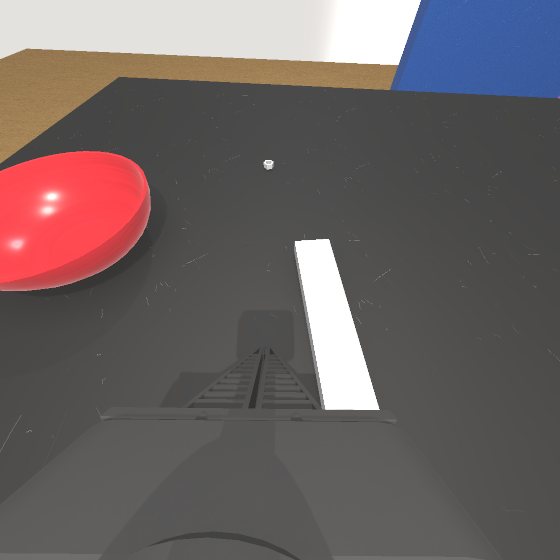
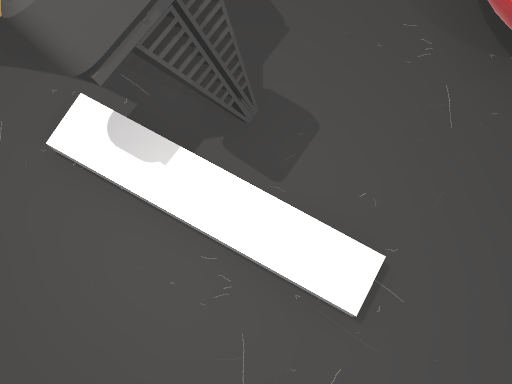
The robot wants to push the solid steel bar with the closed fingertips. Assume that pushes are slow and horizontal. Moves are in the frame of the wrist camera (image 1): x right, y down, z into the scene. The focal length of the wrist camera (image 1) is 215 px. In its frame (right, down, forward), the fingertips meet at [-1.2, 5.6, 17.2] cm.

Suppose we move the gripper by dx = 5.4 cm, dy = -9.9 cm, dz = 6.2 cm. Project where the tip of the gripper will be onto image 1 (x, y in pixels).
[318, 240]

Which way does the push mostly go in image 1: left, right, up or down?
up

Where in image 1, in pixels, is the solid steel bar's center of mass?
[332, 336]

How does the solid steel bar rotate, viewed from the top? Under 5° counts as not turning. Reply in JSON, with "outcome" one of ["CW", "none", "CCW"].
{"outcome": "CW"}
